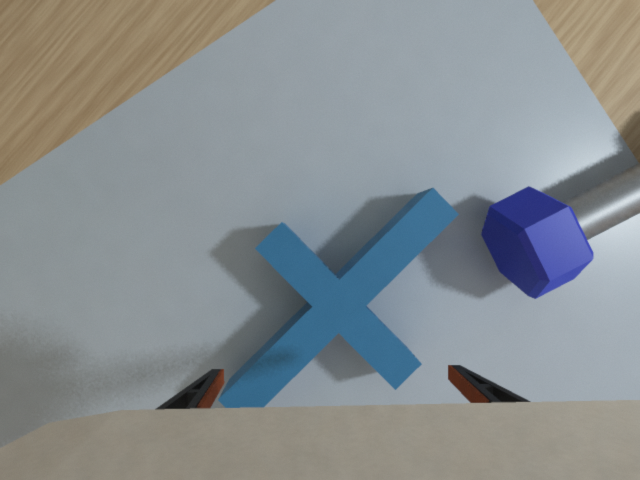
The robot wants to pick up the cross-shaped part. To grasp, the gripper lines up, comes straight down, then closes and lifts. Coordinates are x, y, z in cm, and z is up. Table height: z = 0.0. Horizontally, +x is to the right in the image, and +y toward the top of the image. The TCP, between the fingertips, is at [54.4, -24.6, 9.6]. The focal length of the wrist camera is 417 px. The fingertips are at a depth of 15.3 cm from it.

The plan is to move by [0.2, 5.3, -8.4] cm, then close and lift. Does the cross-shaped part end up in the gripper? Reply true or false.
false

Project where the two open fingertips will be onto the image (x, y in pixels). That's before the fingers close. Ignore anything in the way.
[258, 231] and [402, 230]

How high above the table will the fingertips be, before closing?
1.2 cm

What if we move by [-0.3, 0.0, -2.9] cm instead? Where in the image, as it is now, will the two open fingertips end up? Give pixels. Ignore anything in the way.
[230, 353] and [418, 350]
